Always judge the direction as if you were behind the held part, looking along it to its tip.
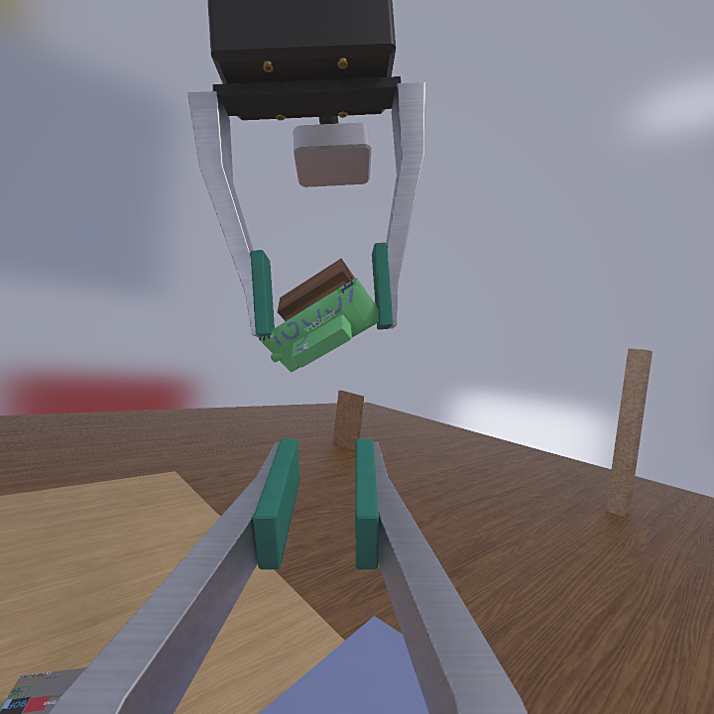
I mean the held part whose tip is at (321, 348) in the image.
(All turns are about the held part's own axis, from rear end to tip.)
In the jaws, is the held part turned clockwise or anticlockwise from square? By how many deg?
clockwise, 30 deg

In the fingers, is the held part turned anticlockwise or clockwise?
clockwise
